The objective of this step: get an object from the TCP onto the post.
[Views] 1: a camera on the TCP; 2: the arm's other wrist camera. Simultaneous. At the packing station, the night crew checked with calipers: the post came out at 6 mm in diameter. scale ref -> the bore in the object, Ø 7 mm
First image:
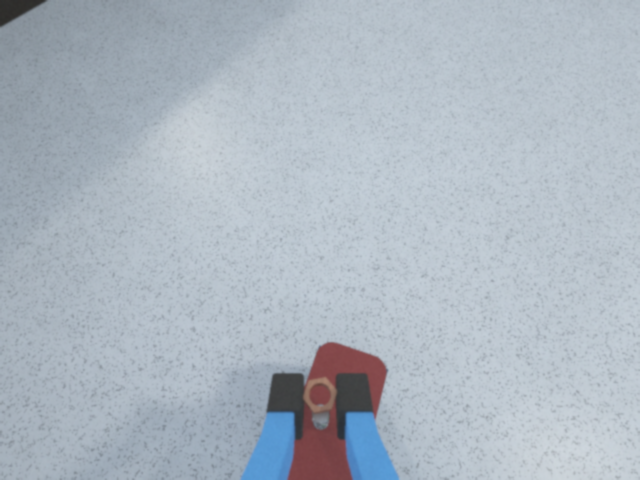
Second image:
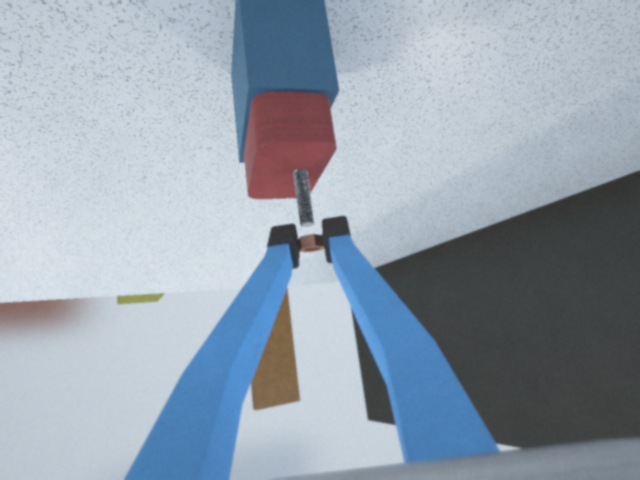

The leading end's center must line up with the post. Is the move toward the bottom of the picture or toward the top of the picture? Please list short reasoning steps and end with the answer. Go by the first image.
Leading end at x=320, y=396, post at x=320, y=413
Gap along the axis ≈ 3.8 mm
Pushed straight on, it lands at x=320, y=398
Its miss has a component of 15.1 px toward the top of the picture
Scale that way ≈ 3.24 px/mm
Offset = 15.1 / 3.24 = 4.7 mm
=> Down

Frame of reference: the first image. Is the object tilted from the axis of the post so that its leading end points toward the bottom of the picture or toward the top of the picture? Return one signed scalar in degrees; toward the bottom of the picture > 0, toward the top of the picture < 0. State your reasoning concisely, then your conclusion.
Leading end at x=320, y=396
10 mm back along its center line: x=320, y=391
If it were straight, that would be at x=320, y=391
The difference has a component of 0.0 px toward the bottom of the picture
At about 3.47 px/mm, that's 0.0 / 3.47 = 0.0 mm
Its rear end leans asin(0.0 / 10) = 0° that way
=> 0
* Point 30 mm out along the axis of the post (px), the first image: x=321, y=399
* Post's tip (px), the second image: x=307, y=225
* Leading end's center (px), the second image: x=310, y=237
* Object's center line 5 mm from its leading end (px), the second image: x=312, y=249
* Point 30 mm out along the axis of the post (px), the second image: x=317, y=301
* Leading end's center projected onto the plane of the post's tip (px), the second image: x=309, y=228

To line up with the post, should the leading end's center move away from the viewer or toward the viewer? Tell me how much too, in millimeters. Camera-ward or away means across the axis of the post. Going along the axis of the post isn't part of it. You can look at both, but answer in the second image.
Toward, 4.6 mm

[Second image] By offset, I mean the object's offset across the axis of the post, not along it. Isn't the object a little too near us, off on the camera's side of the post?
No
